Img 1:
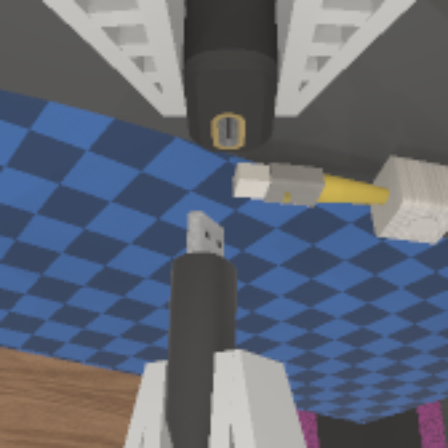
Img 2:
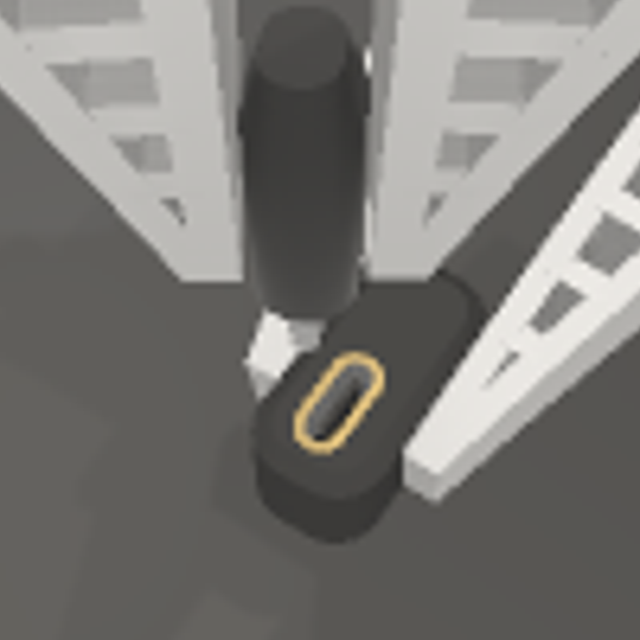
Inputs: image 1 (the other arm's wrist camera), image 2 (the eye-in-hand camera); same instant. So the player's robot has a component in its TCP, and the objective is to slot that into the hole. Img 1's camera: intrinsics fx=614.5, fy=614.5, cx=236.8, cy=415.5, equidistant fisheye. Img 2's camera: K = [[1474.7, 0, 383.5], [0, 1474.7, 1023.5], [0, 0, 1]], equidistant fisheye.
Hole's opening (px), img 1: [228, 132]
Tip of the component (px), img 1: [206, 221]
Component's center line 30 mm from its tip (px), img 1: [200, 422]
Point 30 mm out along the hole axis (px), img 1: [228, 311]
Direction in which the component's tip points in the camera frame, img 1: [0.02, -0.99, 0.12]
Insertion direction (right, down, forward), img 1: [-0.01, -0.99, 0.11]
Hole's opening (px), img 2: [338, 401]
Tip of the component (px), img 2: [309, 308]
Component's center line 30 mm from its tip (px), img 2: [304, 99]
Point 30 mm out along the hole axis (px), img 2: [346, 246]
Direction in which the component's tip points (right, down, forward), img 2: [-0.03, 0.00, 1.00]
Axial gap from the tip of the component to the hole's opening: 16 mm
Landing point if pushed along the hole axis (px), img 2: [309, 383]
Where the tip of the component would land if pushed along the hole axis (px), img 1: [207, 132]

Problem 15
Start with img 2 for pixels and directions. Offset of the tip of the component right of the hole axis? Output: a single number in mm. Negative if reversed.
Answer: -3

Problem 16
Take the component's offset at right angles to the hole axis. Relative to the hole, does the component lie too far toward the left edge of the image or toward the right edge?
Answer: It lies too far toward the left edge.

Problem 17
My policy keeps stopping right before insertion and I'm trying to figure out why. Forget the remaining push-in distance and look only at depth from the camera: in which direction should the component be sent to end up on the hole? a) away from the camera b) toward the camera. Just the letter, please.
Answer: b

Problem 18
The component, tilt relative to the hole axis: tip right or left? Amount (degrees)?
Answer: Right, 0.8 degrees

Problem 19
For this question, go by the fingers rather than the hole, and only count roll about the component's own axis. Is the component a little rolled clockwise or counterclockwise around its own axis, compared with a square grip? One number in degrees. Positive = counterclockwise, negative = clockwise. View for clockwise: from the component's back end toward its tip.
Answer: -6.9

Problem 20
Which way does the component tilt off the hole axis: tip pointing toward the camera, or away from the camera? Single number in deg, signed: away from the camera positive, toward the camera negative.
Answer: -1.2

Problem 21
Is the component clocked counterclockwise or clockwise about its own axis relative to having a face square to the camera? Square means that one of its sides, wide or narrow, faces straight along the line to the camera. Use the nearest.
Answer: Clockwise

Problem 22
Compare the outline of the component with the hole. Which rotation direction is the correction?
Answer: Clockwise

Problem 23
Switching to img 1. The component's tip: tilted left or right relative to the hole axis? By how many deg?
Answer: Right, 1.3 degrees
